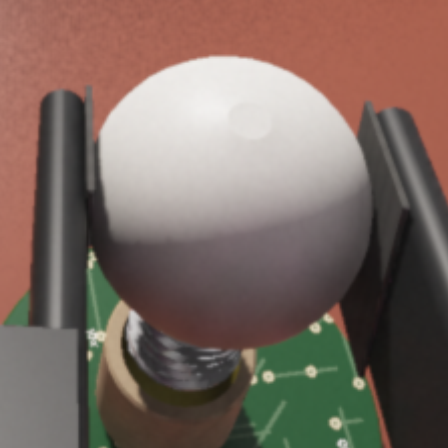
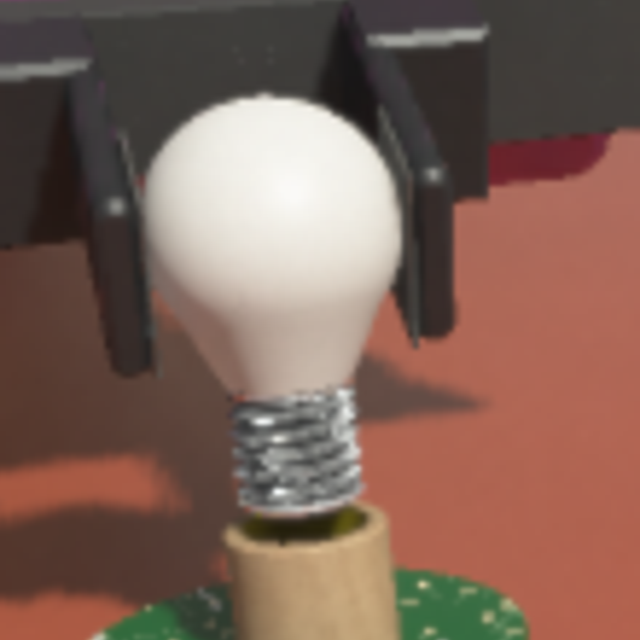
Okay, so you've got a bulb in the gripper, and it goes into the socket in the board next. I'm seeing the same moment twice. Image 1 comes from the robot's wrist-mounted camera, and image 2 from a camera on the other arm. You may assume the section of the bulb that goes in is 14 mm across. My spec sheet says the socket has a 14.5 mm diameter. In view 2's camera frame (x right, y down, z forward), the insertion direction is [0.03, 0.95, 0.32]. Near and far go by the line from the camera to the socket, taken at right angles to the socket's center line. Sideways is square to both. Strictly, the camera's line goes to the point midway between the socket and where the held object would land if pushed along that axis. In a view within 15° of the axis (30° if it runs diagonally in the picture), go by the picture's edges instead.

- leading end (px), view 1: (184, 335)
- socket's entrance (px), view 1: (180, 346)
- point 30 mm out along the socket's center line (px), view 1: (219, 220)
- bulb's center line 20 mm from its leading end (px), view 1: (209, 253)
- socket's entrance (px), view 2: (305, 524)
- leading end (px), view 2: (302, 498)
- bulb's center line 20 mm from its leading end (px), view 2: (282, 325)
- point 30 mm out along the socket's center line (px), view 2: (275, 262)
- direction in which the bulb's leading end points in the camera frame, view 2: [0.03, 0.95, 0.33]
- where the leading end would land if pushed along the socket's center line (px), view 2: (305, 523)
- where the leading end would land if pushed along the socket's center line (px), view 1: (180, 346)
